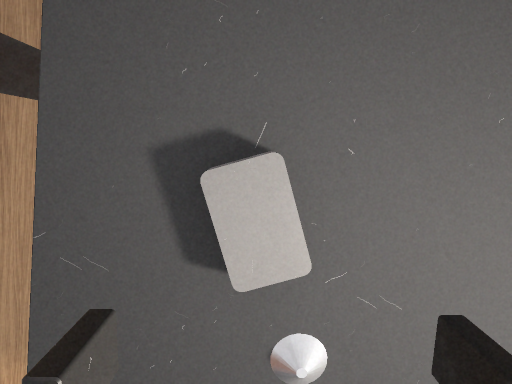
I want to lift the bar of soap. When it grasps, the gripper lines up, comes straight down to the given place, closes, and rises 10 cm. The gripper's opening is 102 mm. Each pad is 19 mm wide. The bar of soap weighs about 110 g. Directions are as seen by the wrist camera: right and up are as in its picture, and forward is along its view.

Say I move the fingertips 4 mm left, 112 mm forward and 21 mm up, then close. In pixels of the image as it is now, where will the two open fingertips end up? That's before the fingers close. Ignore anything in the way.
(184, 231) and (335, 234)

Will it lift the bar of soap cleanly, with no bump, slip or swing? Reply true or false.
false

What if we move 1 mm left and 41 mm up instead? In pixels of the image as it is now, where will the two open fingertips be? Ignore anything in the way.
(113, 210) and (429, 218)

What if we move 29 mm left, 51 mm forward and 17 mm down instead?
(103, 326) and (315, 329)

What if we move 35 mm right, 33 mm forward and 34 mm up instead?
(234, 222) and (473, 228)

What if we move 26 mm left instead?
(35, 340) and (352, 344)
